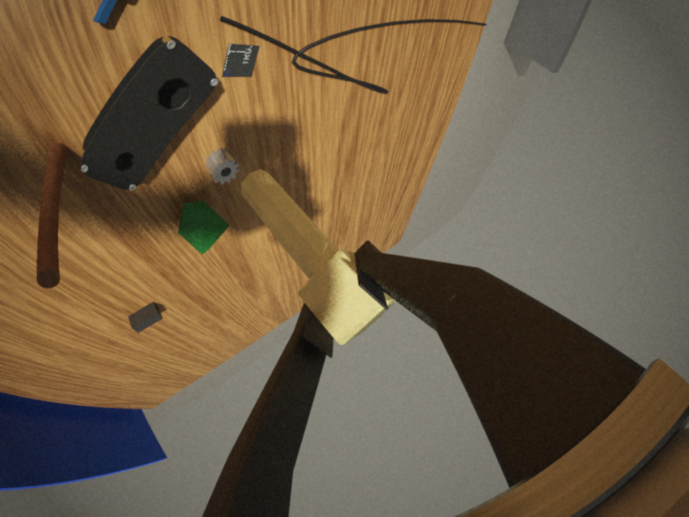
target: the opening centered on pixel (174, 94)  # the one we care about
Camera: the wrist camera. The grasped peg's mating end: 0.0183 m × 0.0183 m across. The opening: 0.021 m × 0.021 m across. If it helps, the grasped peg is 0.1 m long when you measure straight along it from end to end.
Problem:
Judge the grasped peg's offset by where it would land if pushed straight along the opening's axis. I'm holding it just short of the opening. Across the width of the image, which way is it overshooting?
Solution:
To the right.
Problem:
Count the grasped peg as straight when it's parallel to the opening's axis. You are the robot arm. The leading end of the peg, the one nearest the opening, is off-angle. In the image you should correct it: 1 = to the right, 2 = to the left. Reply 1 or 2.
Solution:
1
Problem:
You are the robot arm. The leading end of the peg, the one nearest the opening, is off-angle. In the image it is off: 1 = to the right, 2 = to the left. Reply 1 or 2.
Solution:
2
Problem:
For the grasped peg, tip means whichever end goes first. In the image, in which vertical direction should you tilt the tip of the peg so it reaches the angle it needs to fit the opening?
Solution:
Down
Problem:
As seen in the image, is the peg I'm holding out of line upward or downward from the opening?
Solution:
downward
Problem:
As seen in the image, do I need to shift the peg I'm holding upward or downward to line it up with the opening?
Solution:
upward
